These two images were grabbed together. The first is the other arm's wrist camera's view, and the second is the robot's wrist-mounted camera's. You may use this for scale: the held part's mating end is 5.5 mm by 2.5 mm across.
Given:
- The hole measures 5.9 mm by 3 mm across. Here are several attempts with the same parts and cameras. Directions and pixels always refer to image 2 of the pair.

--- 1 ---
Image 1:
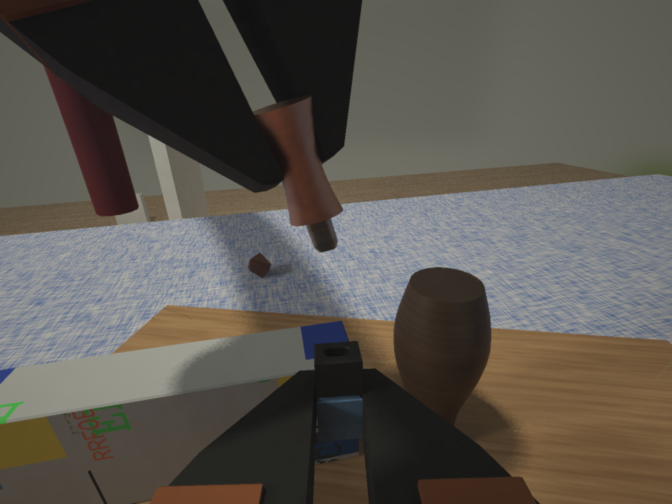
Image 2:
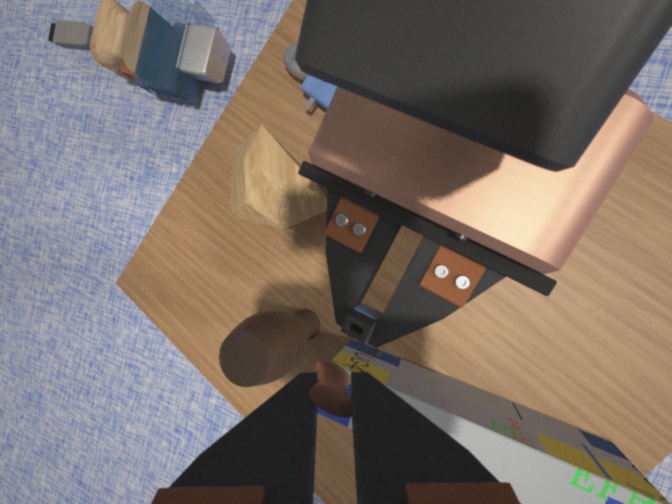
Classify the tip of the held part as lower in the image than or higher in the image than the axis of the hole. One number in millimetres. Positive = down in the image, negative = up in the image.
5.5
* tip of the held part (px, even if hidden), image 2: [332, 365]
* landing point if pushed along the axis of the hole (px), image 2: [352, 343]
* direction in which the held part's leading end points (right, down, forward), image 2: [-0.01, 0.08, 1.00]

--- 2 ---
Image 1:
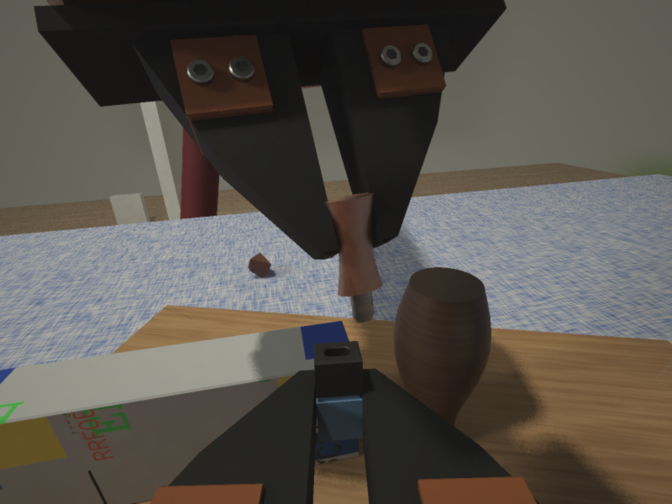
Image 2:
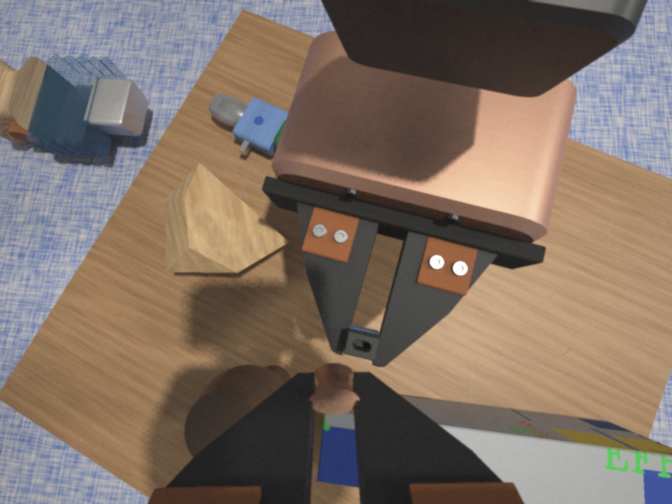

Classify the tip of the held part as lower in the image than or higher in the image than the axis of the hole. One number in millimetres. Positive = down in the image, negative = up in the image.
5.7
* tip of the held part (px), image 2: [333, 365]
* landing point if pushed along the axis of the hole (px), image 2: [334, 363]
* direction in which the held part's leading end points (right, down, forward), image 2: [-0.01, 0.08, 1.00]

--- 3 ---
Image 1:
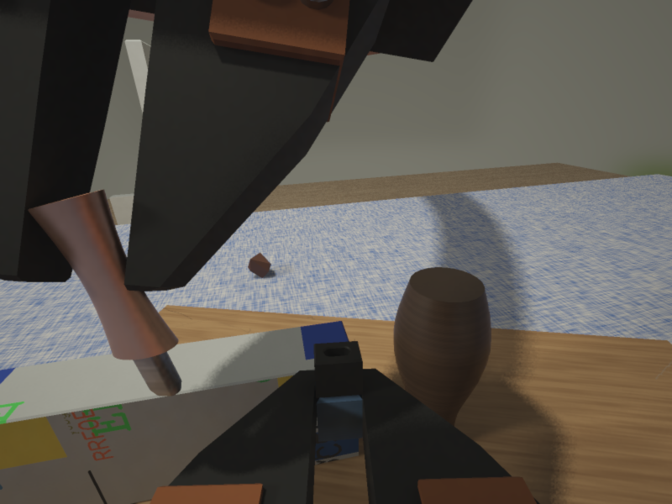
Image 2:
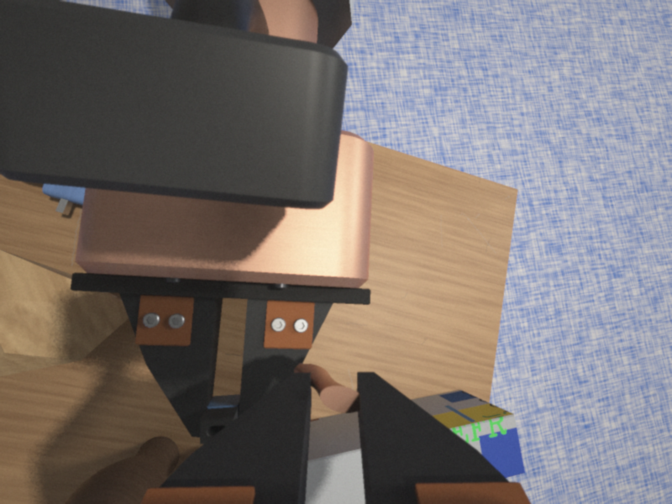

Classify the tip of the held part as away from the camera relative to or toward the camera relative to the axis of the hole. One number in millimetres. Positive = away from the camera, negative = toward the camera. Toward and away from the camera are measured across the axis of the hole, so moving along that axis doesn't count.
-25.2
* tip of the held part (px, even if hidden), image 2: [303, 367]
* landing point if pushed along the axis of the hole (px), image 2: [301, 359]
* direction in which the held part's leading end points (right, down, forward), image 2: [-0.38, 0.08, 0.92]

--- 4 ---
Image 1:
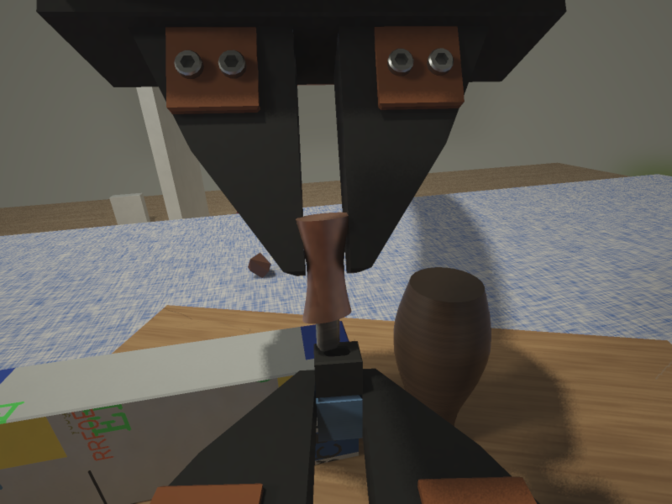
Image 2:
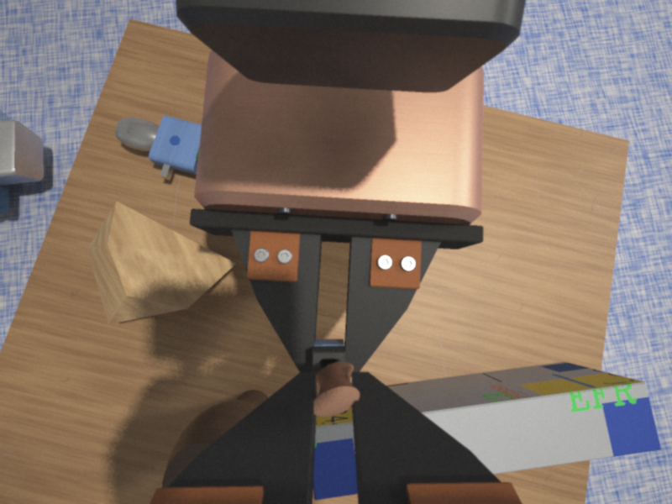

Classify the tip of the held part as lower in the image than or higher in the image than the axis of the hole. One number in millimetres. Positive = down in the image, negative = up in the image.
0.3
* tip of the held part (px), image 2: [334, 365]
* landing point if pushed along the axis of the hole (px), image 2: [334, 365]
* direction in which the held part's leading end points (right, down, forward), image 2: [-0.01, 0.08, 1.00]
